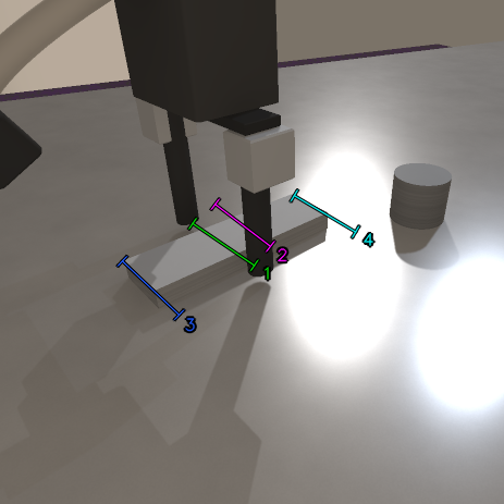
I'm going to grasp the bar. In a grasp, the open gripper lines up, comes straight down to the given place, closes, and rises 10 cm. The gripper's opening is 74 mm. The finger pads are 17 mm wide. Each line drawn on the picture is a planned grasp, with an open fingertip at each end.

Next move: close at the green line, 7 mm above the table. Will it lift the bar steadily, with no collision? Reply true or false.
true
